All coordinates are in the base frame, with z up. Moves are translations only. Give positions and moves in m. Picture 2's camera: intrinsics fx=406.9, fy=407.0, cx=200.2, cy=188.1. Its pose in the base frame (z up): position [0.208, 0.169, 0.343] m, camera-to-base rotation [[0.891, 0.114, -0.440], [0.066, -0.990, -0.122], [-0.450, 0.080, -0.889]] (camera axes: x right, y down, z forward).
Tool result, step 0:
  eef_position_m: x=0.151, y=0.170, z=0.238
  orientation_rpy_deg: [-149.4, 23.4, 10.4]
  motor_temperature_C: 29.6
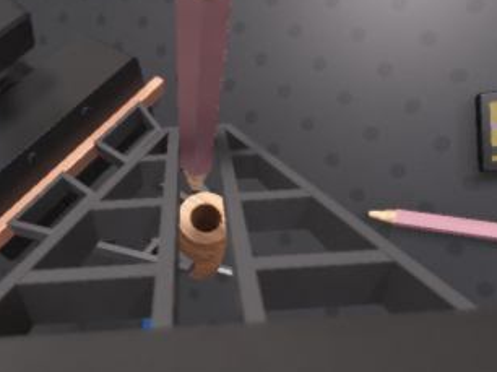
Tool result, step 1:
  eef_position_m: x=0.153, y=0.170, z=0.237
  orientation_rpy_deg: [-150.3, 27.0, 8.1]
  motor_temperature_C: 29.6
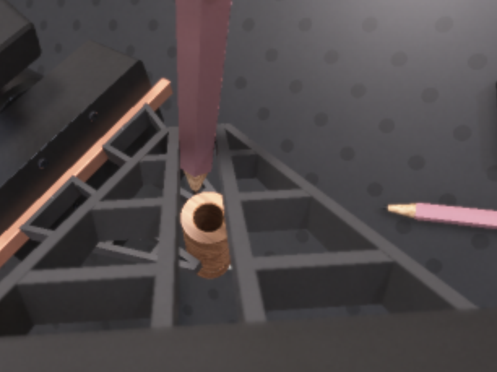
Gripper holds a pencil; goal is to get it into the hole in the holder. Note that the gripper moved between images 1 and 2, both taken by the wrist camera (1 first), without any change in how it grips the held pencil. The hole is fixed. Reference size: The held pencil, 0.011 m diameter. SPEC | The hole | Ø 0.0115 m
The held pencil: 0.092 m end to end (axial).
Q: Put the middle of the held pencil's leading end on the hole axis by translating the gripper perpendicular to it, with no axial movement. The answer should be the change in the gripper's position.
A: x=0.005, y=-0.002, z=-0.001

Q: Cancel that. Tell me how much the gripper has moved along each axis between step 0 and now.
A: x=0.002, y=0.000, z=-0.001
